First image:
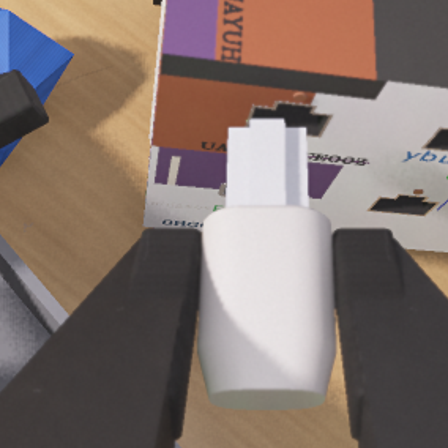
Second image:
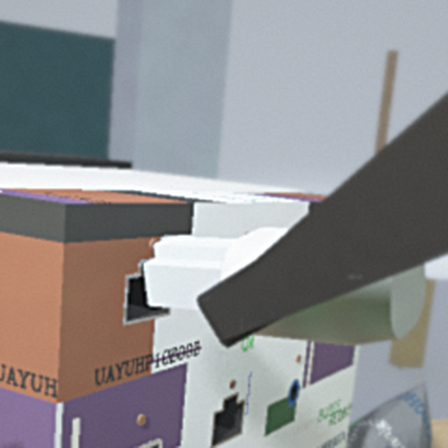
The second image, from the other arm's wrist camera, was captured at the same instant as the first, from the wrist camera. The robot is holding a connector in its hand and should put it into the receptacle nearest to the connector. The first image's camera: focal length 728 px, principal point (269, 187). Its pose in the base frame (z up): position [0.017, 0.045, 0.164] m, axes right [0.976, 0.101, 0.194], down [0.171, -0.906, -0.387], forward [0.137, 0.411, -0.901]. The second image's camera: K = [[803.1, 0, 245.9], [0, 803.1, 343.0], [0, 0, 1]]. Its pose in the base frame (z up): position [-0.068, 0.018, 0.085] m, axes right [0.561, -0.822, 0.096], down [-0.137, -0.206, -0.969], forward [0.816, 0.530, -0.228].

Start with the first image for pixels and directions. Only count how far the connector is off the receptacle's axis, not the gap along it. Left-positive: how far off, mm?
3.2 mm
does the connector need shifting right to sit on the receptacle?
yes
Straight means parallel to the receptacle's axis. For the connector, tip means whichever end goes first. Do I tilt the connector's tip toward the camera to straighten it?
Yes.
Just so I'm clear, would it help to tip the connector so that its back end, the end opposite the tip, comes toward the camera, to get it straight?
No
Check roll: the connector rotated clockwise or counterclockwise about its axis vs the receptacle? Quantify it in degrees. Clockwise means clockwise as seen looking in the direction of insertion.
Counterclockwise, 11 degrees
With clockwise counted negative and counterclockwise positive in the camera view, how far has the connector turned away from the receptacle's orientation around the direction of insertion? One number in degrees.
+11°
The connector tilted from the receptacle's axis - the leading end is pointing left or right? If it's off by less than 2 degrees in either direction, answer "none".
none
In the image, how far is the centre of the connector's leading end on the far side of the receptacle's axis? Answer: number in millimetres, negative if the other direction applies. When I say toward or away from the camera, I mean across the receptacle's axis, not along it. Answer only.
-5.8
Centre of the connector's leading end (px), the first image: (267, 138)
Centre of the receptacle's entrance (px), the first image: (287, 122)
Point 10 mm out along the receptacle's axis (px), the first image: (287, 177)
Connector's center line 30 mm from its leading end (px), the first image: (267, 326)
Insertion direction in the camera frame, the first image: [0.02, -0.92, 0.40]
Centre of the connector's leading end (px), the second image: (166, 274)
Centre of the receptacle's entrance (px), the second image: (149, 296)
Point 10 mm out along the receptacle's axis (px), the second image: (199, 306)
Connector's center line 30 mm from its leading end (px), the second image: (342, 286)
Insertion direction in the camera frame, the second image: [-0.87, -0.19, 0.46]
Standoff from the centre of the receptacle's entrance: 6.1 mm
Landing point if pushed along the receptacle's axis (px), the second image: (135, 268)
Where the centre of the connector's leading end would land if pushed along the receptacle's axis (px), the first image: (268, 104)
